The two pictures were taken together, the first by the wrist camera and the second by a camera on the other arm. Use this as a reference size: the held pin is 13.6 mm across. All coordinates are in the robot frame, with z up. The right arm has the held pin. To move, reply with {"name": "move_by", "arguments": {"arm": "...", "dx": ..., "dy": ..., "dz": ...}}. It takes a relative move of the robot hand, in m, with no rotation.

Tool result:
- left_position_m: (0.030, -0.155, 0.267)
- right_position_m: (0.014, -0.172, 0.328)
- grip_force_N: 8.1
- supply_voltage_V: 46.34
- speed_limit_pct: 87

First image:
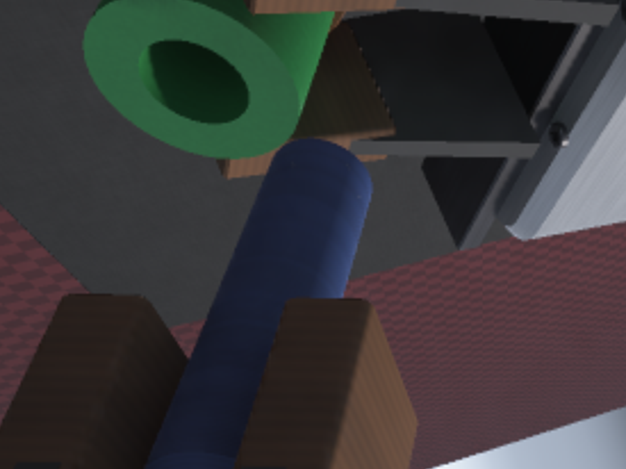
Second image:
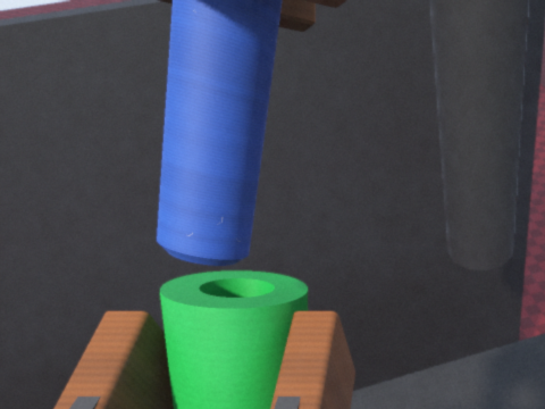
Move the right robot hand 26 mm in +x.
{"name": "move_by", "arguments": {"arm": "right", "dx": 0.026, "dy": 0.000, "dz": 0.000}}
